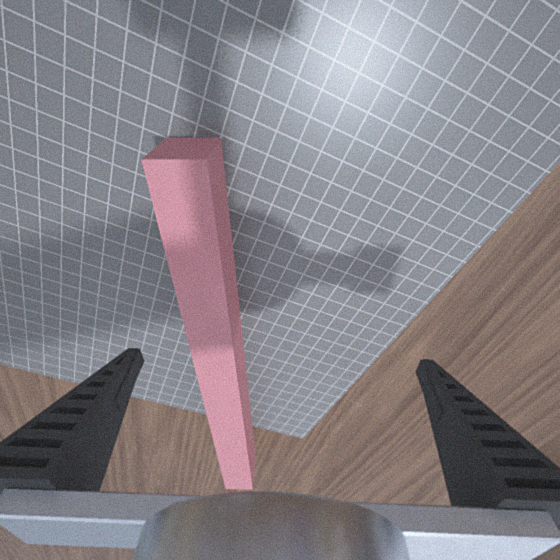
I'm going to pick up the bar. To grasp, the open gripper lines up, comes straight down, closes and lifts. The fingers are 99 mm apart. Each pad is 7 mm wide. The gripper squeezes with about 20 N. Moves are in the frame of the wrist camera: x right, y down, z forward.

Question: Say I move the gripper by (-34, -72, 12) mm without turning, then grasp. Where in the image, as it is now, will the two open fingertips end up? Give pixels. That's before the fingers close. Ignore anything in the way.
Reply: (68, 166) and (317, 175)

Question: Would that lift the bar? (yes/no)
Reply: yes
